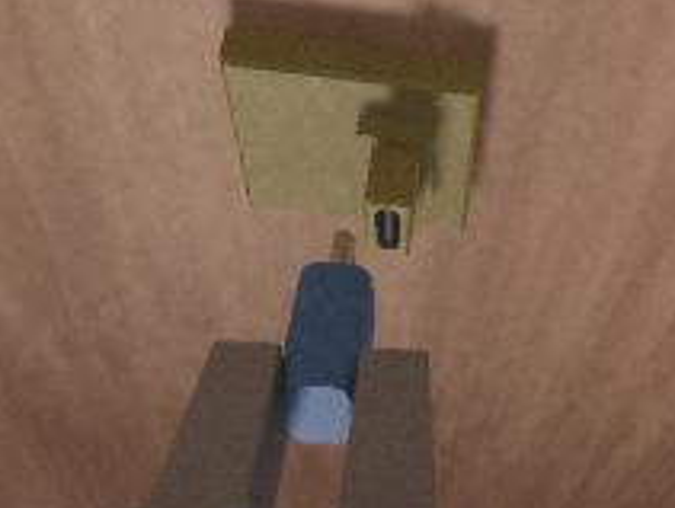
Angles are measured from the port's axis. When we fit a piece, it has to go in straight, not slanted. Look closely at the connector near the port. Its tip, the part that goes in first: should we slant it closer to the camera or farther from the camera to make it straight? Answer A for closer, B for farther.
A

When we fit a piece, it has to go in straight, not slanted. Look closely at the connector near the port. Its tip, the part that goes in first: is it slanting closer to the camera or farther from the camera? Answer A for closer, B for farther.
B

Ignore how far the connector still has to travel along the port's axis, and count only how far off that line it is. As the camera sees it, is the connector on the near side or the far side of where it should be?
the near side

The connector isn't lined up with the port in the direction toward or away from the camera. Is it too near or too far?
Too near

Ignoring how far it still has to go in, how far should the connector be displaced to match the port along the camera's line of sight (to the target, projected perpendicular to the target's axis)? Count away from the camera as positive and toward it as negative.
+3 mm

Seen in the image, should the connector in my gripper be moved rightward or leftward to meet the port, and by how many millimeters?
Rightward, 5 mm

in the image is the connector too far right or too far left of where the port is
too far left
